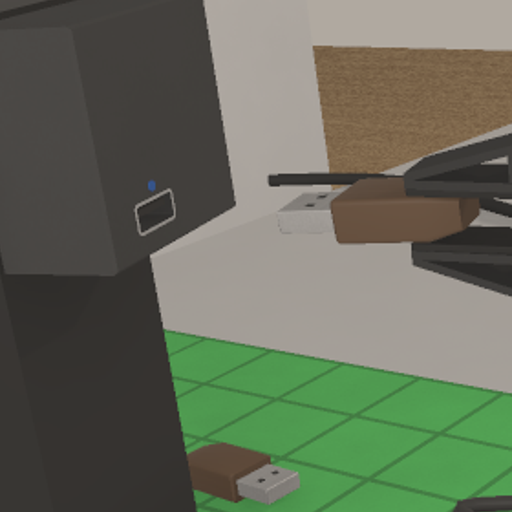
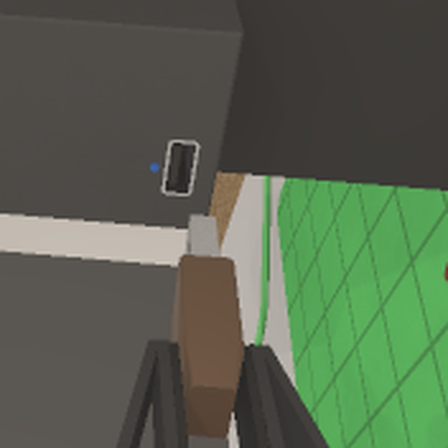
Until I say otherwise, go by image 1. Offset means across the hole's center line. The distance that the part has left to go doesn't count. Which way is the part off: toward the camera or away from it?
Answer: Away from the camera, 4.1 mm.

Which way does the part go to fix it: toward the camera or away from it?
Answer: Toward the camera, 4.1 mm.

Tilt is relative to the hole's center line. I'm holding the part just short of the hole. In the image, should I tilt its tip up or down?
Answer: Up

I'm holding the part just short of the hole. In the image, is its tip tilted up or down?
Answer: Down

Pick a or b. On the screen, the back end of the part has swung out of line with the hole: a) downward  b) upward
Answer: b
